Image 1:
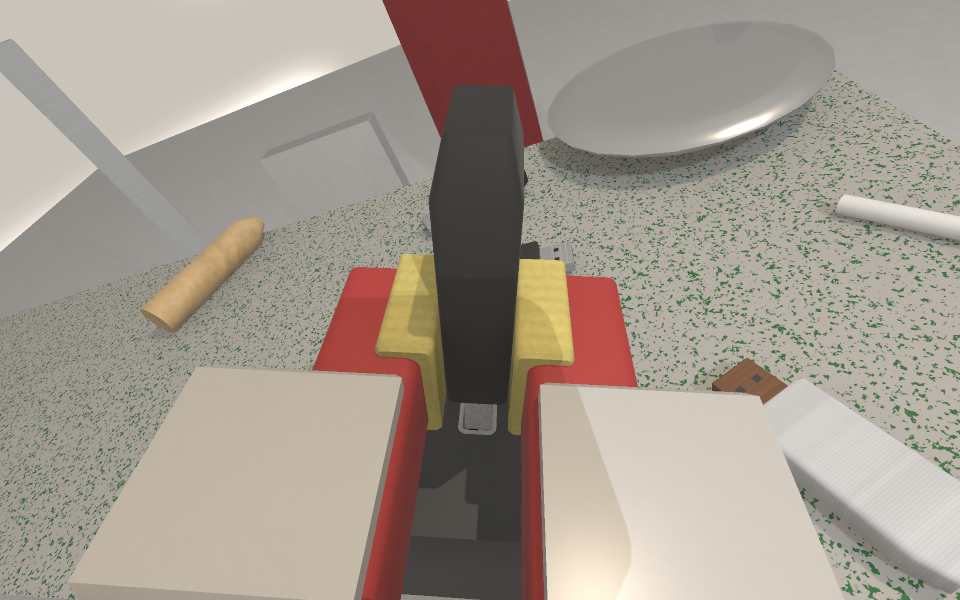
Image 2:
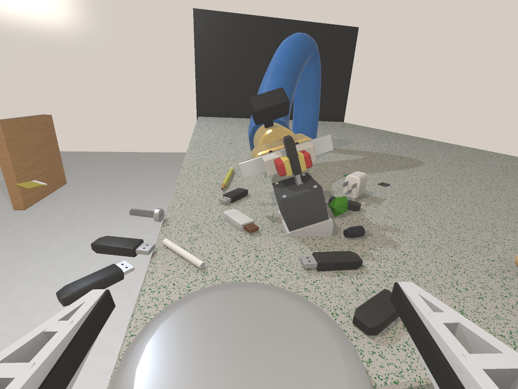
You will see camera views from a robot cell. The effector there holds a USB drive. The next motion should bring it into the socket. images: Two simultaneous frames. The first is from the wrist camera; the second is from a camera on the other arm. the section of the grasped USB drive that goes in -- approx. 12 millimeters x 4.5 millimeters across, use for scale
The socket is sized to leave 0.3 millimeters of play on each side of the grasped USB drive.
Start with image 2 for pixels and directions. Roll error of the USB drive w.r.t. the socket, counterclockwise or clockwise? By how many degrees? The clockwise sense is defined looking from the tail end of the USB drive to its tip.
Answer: 0.0°
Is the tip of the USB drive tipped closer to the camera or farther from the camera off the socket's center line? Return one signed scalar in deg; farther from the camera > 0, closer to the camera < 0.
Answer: 0.0
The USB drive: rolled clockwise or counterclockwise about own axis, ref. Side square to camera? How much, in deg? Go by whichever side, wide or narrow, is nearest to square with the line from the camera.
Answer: Can't tell exactly from this view: probably between 27.0° clockwise and 16.0° counterclockwise. I'd look again from closer, or from another side.
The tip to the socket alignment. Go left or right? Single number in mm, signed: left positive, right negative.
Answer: -0.2
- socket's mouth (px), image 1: [479, 398]
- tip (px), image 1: [480, 399]
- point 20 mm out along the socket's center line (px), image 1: [479, 327]
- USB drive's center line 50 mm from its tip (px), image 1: [480, 139]
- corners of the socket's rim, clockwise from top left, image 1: [467, 369], [494, 370], [491, 431], [462, 429]
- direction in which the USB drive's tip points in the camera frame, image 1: [0.00, 0.70, 0.72]
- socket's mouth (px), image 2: [299, 182]
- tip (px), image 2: [298, 182]
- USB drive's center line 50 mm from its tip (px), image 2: [288, 139]
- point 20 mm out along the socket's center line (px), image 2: [294, 166]
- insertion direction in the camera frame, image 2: [0.28, 0.89, 0.37]
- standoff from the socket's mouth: 0.2 mm
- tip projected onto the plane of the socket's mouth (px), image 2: [298, 182]
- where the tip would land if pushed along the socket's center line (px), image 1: [480, 399]
